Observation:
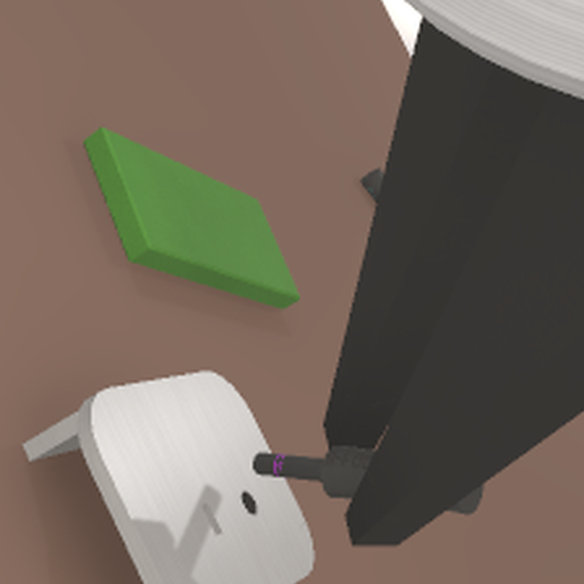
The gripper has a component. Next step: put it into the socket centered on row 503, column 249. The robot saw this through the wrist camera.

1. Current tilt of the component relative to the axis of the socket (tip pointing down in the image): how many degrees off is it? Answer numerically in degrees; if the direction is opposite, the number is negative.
-27
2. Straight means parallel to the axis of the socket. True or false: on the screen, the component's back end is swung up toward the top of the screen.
False
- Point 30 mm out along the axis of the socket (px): [404, 429]
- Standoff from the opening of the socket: 6 mm
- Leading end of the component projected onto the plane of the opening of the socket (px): [231, 477]
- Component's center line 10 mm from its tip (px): [310, 468]
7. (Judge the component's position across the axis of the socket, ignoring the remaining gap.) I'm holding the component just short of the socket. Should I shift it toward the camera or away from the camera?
I should shift it away from the camera.
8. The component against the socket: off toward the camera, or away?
toward the camera
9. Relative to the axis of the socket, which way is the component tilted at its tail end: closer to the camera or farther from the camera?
Closer
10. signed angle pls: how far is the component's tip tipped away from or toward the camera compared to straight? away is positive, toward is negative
+15°
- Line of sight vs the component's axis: 55°
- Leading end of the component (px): [259, 463]
